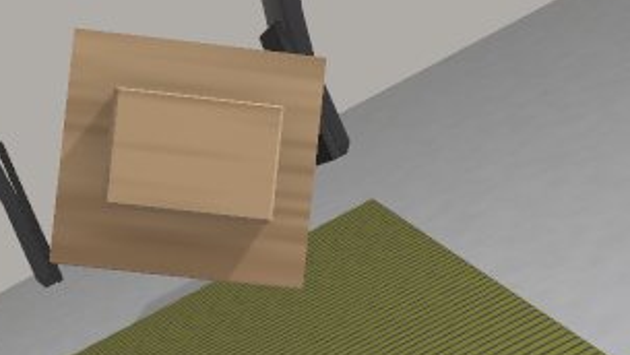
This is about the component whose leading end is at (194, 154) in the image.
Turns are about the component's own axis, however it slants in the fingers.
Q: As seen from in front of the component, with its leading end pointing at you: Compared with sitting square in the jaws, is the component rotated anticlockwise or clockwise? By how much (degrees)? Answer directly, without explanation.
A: 30.1° clockwise
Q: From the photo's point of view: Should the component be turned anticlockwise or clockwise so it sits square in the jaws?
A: Anticlockwise
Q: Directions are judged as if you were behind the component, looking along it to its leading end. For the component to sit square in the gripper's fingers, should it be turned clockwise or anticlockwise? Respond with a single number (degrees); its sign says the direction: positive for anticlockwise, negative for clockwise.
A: -30.1
